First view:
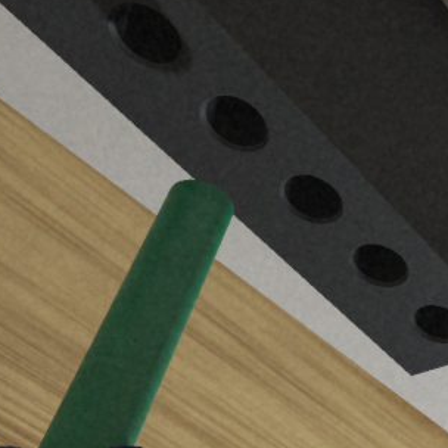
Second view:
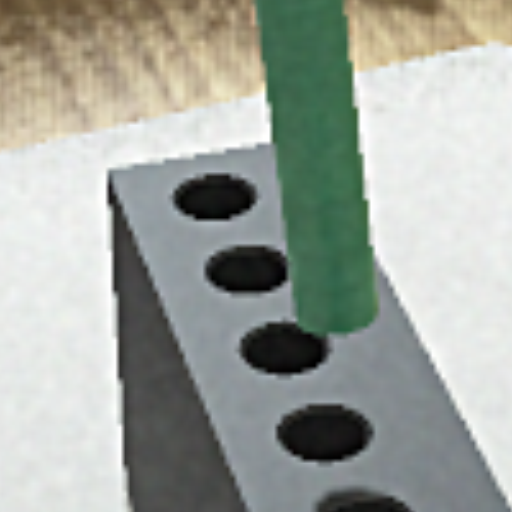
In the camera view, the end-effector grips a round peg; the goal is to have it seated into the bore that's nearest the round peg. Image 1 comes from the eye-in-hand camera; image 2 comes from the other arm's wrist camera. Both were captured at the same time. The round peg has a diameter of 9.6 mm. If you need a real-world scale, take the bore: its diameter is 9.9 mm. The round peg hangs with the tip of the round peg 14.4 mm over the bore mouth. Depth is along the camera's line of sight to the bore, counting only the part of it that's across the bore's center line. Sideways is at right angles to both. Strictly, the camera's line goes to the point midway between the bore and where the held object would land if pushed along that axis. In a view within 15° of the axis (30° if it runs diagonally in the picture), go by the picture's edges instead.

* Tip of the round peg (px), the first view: (201, 203)
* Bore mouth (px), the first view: (234, 124)
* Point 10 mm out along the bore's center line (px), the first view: (208, 164)
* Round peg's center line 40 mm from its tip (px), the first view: (95, 429)
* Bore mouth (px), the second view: (324, 432)
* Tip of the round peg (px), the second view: (337, 312)
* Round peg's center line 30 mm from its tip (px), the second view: (309, 81)
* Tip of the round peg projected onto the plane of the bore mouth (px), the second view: (337, 413)
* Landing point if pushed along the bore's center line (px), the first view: (239, 143)
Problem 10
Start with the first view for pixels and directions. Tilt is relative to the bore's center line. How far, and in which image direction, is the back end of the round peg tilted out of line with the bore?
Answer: 5° to the right
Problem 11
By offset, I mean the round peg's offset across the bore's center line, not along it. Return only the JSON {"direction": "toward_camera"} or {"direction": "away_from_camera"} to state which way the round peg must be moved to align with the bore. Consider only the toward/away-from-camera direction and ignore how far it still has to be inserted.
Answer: {"direction": "toward_camera"}
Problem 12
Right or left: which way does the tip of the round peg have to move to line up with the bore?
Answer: Left
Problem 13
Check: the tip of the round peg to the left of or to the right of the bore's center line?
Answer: Right
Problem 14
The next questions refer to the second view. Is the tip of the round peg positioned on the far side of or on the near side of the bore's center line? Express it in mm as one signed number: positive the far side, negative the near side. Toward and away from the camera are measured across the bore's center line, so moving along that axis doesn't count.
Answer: 4
